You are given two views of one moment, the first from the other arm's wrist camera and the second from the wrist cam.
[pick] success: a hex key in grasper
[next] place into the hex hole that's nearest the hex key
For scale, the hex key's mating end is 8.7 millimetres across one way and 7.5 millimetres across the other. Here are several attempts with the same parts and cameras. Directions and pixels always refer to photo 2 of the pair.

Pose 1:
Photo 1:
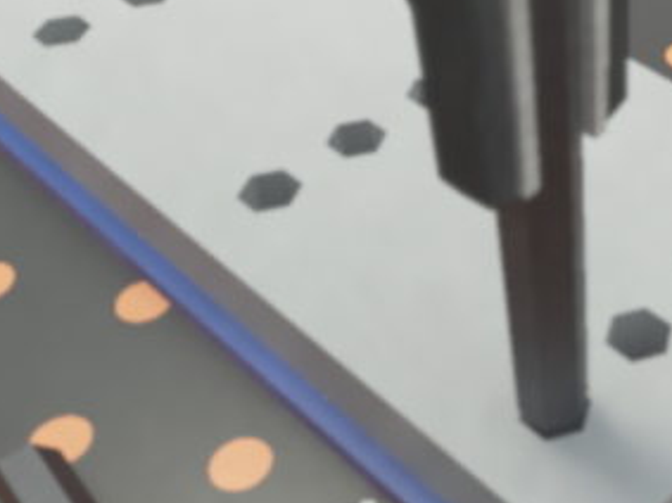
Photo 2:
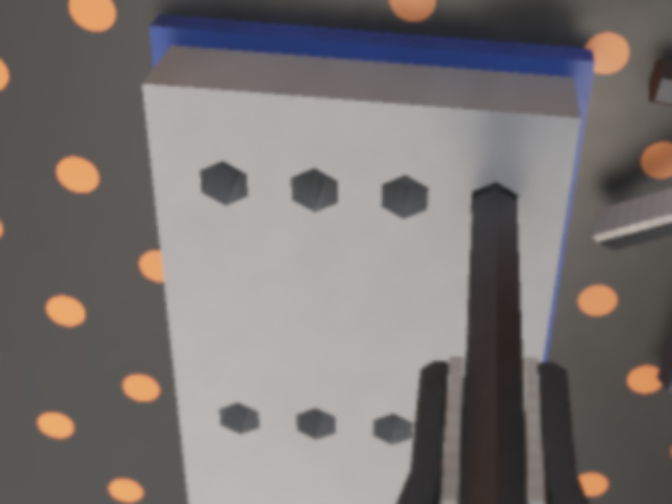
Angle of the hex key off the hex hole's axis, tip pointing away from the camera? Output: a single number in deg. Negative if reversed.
0

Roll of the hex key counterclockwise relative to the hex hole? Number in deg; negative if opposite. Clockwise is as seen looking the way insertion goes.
0

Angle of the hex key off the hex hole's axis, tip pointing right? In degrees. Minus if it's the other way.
0

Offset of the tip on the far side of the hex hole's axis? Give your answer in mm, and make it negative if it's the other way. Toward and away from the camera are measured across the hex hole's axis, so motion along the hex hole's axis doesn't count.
0.2

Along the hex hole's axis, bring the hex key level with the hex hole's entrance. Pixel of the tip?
[494, 205]

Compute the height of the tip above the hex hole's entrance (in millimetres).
1.1 mm

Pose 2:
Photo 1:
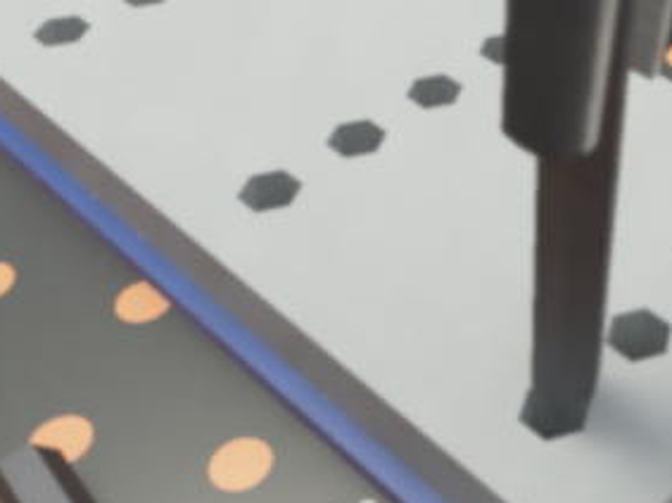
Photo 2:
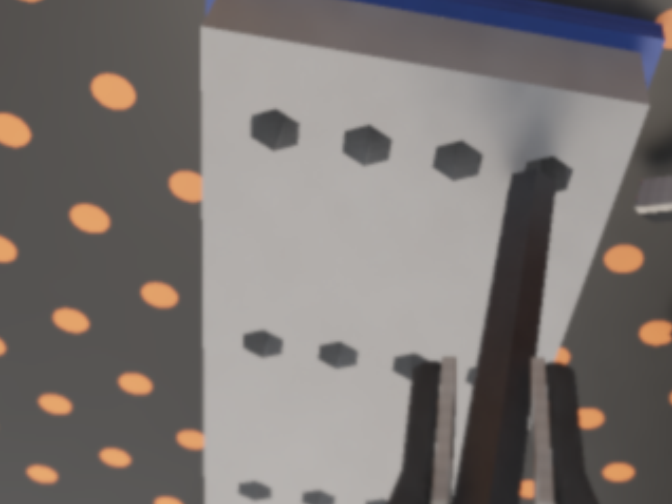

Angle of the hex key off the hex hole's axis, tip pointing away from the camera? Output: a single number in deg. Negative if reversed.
1

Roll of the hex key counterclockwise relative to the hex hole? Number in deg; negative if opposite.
0

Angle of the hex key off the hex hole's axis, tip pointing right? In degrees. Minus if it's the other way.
5

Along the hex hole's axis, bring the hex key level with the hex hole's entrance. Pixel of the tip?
[531, 175]

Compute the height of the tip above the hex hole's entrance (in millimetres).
2.7 mm
